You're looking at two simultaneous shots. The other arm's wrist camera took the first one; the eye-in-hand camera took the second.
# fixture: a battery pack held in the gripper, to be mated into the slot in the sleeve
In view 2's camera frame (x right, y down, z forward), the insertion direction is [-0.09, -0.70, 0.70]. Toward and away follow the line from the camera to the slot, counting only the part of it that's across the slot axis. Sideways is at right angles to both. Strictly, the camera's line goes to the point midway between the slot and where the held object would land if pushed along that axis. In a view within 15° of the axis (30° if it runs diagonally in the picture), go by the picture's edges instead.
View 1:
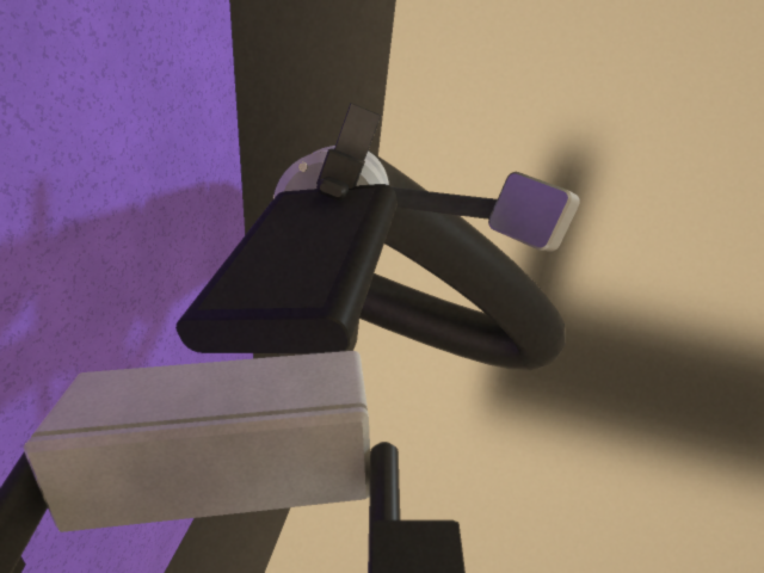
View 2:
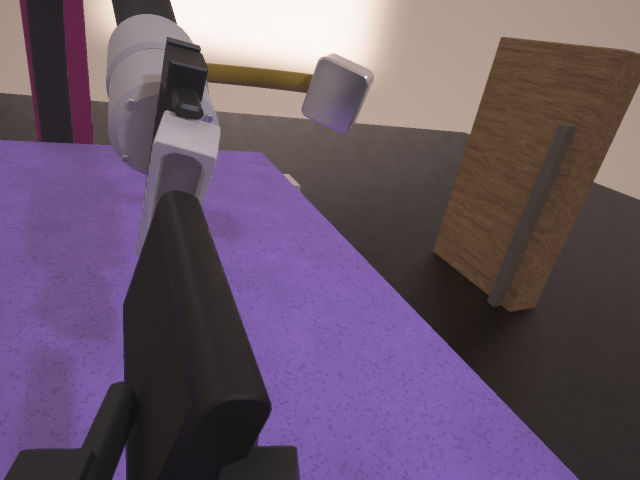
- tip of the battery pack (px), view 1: (259, 337)
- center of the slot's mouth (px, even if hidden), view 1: (229, 401)
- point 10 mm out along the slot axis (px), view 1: (234, 379)
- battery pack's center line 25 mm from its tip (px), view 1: (284, 292)
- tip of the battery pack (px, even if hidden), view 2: (160, 258)
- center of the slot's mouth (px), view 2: (172, 211)
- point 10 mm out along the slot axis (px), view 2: (168, 225)
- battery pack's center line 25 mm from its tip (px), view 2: (166, 295)
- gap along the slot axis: 33.8 mm
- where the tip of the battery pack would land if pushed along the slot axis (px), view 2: (173, 204)
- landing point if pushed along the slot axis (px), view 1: (245, 400)
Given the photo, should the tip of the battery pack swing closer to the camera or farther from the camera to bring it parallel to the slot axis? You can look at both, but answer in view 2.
closer
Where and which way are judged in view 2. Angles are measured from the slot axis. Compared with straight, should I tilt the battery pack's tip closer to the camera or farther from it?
Closer to the camera.
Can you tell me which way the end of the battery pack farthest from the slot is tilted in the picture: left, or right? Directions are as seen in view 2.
Right
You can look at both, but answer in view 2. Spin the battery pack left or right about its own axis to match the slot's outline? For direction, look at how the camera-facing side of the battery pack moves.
left
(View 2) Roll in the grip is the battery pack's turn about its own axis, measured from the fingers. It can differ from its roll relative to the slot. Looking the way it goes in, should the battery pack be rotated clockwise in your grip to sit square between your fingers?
No
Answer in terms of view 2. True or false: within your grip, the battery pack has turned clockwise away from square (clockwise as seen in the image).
True
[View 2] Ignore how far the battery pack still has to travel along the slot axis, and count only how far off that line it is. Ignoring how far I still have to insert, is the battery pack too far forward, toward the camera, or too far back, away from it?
It's too far forward.
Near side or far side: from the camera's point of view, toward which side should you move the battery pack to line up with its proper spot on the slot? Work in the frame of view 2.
Far side
